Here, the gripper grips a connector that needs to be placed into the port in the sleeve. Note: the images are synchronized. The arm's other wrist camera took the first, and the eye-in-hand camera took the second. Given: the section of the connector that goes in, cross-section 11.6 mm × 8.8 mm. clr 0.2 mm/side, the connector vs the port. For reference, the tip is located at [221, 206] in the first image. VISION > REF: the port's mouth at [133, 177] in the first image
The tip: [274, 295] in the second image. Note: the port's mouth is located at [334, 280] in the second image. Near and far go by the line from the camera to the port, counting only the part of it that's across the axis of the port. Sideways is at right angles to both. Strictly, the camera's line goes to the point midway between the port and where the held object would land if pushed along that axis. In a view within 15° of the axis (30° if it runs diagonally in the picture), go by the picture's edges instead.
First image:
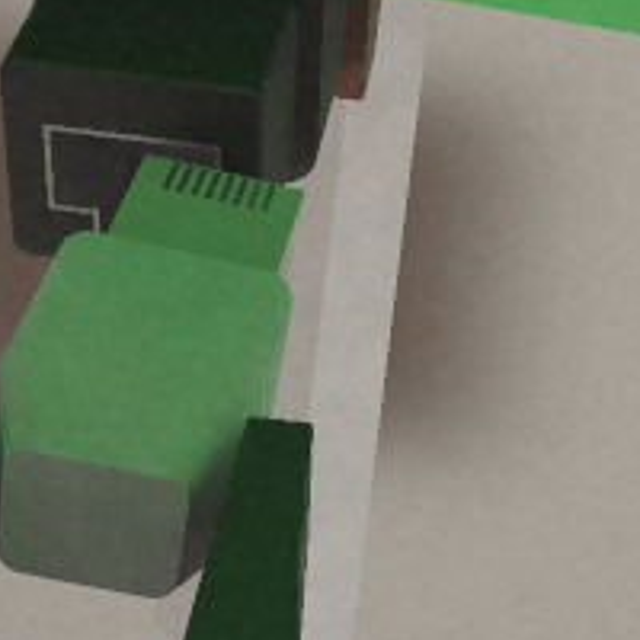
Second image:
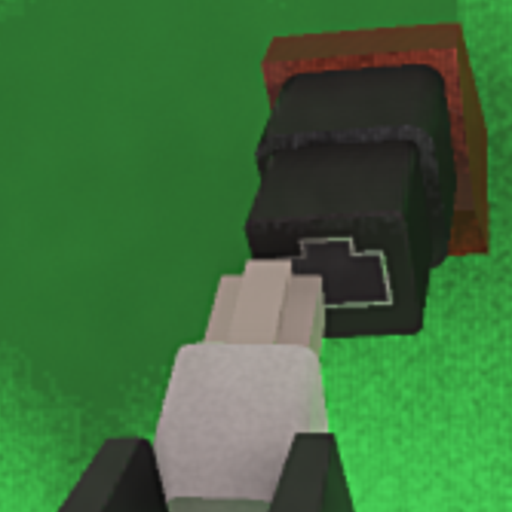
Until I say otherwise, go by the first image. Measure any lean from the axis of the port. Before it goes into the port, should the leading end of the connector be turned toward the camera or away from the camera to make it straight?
toward
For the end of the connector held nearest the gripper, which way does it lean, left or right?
left
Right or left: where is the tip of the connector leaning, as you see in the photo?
right
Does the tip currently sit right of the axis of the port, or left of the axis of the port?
Right
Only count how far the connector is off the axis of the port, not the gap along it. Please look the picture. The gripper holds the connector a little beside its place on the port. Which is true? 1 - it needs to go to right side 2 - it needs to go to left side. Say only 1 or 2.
2
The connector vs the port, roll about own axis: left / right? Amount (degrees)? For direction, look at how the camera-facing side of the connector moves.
Right, 6.2 degrees
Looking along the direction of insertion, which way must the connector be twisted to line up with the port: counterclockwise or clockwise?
counterclockwise
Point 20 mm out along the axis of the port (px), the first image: [62, 356]
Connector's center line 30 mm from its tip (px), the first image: [109, 481]
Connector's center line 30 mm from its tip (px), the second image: [233, 498]
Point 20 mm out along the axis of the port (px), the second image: [306, 398]
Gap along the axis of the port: 2.2 mm
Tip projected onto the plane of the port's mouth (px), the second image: [278, 284]
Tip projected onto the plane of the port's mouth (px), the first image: [227, 188]
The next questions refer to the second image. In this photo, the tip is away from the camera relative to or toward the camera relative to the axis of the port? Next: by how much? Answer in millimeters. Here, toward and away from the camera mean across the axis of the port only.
Away, 2.7 mm
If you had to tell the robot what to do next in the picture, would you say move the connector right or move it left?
I'd say move it right.
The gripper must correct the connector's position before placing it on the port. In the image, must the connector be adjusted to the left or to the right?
To the right
